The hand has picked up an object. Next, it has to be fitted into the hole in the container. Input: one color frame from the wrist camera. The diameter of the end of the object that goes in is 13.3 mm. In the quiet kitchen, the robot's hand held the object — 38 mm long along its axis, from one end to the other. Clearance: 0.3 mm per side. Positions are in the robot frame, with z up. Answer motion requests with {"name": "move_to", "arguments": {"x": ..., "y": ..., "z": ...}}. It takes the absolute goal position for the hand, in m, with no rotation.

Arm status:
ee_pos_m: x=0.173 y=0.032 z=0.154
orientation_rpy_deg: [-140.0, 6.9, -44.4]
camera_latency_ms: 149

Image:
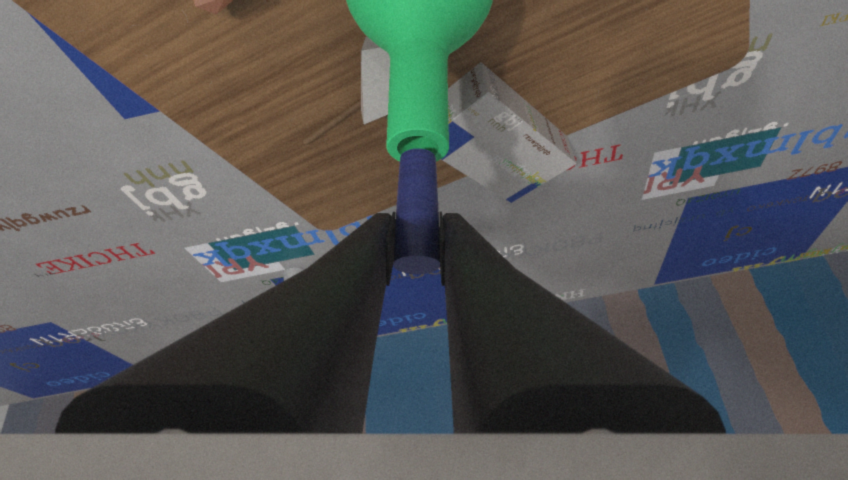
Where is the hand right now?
x=0.173 y=0.032 z=0.154
